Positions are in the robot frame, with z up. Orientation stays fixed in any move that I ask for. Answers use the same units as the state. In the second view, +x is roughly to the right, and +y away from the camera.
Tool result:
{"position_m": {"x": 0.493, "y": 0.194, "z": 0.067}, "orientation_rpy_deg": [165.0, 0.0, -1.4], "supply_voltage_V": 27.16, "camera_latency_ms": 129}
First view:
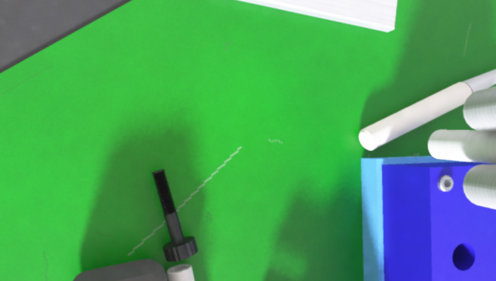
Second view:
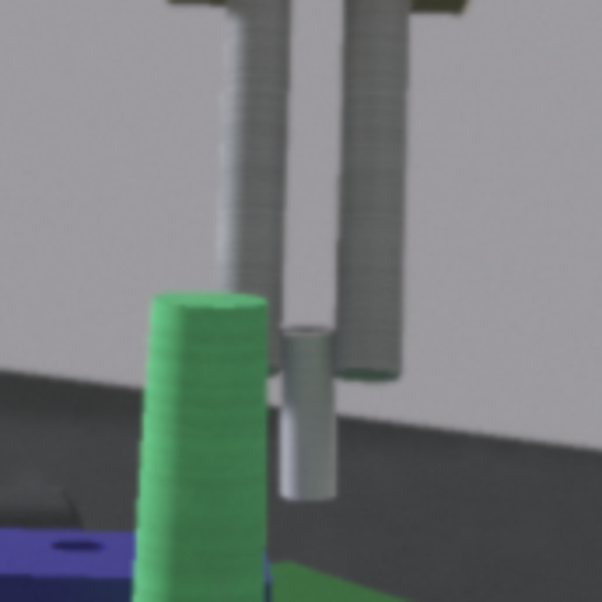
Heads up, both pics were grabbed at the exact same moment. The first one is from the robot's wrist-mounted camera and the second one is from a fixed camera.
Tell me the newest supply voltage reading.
27.16 V
